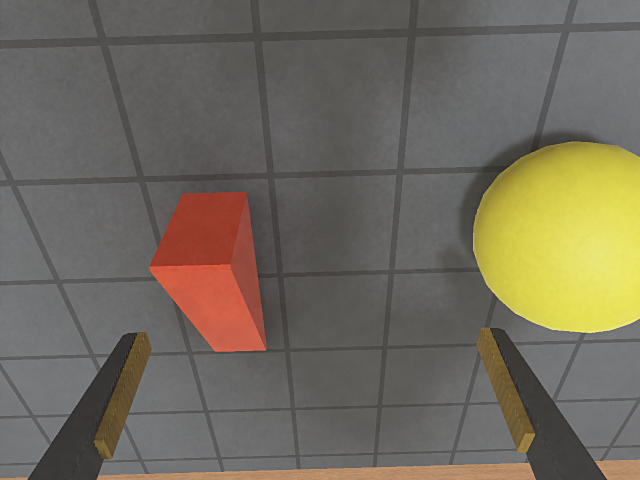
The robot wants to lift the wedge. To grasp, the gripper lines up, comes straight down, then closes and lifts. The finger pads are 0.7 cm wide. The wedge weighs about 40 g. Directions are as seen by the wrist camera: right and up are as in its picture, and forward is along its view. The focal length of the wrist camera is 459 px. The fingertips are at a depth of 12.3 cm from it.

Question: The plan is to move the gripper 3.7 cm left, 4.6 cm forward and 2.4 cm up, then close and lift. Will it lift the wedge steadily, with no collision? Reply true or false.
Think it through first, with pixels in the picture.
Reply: Open fingertips: (96, 246) and (336, 244)
Their height above the table: 0.9 cm
Way in: clear.
The fingers overlap it by 2.7 cm from their tips.
Width at the pads: 2.3 cm
Once gripped, the pads press on it head-on.
Weight: about 40 g
Center of mass: (220, 279), 1.2 cm horizontally from the middle of where it's gripped
The pads can hold that.
Answer: true

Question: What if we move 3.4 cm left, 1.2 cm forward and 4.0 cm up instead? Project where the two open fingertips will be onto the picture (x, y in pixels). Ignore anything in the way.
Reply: (51, 192) and (350, 190)

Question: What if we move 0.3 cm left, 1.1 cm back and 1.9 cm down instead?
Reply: (118, 428) and (481, 422)
